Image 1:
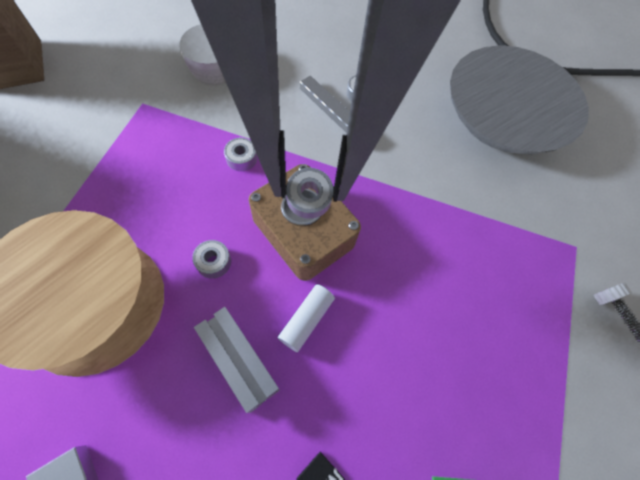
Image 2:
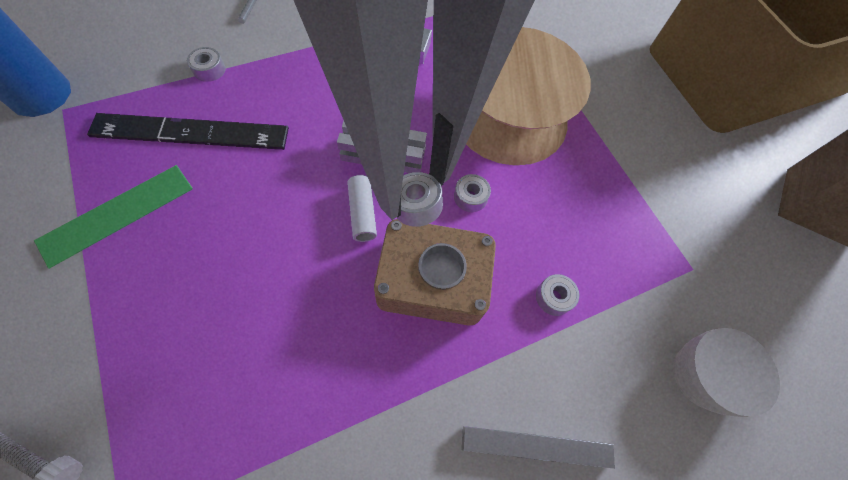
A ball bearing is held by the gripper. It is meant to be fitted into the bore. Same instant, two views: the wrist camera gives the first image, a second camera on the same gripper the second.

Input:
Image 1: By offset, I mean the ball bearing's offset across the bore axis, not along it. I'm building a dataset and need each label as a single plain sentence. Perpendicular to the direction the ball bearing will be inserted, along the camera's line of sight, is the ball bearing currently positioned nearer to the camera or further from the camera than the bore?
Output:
It is positioned nearer to the camera.
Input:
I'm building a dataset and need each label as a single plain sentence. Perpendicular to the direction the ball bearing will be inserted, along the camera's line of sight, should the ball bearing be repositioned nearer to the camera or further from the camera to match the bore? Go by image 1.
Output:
It should be repositioned further from the camera.
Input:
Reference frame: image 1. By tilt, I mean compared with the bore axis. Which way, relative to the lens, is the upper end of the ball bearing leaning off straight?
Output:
Toward the lens
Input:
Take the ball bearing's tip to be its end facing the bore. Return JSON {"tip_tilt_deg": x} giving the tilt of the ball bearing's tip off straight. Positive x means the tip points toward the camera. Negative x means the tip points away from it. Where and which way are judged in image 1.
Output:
{"tip_tilt_deg": -12}
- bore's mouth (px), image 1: [302, 205]
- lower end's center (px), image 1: [309, 196]
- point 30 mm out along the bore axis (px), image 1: [303, 179]
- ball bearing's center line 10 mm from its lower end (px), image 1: [309, 190]
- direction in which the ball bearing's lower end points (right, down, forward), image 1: [-0.06, 0.21, 0.98]
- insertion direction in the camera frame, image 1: [-0.06, 0.41, 0.91]
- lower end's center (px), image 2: [417, 205]
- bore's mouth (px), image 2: [442, 265]
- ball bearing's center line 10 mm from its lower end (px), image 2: [415, 192]
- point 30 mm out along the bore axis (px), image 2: [448, 243]
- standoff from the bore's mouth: 44.0 mm
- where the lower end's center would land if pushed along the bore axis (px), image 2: [414, 244]
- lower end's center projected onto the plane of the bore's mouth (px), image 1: [307, 233]
